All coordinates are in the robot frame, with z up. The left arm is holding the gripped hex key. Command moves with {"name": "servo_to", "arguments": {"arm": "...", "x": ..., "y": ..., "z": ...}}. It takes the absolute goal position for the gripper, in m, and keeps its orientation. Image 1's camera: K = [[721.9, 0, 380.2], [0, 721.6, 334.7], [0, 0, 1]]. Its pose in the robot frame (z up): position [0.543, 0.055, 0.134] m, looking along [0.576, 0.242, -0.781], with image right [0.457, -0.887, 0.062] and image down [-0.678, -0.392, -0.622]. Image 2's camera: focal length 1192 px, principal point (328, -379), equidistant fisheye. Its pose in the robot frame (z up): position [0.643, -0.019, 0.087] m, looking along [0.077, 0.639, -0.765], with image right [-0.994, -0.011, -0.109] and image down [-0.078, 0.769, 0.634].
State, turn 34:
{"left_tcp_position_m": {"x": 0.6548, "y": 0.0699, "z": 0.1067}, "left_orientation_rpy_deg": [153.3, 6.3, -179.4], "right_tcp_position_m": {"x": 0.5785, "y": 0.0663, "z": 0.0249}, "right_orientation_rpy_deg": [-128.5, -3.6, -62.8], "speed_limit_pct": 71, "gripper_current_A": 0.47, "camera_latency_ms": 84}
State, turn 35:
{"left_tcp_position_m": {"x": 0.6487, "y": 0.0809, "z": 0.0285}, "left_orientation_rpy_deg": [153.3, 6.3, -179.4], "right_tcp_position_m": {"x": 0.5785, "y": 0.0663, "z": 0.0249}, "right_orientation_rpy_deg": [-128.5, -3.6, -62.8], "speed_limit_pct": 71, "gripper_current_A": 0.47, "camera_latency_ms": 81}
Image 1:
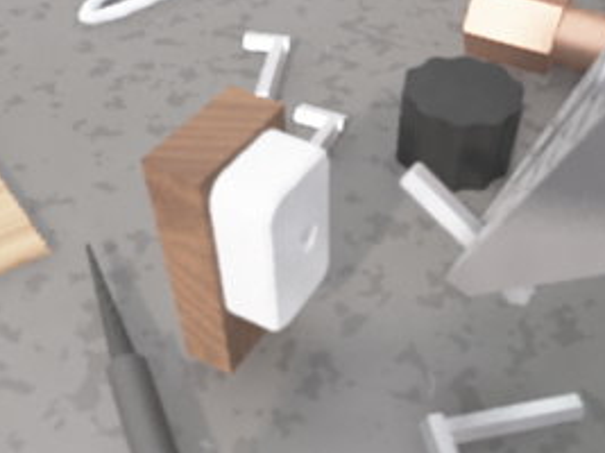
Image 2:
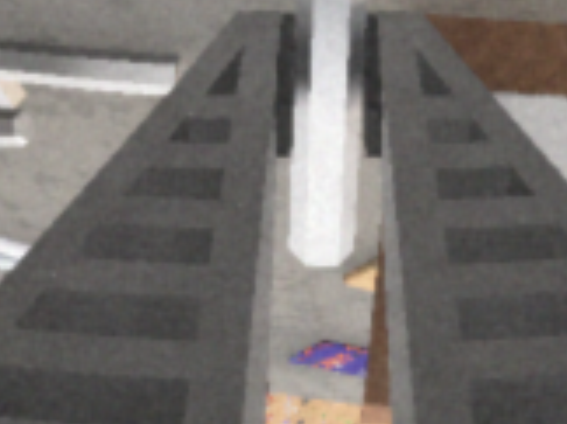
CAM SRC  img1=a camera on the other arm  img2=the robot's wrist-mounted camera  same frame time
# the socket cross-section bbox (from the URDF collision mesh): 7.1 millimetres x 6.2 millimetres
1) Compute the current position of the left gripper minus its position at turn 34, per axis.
{"x": -0.0061, "y": 0.0110, "z": -0.0782}

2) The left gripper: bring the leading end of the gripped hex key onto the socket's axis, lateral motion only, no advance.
{"name": "servo_to", "arguments": {"arm": "left", "x": 0.6310, "y": 0.0809, "z": 0.0191}}

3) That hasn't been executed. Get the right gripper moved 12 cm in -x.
{"name": "servo_to", "arguments": {"arm": "right", "x": 0.4585, "y": 0.0663, "z": 0.0249}}
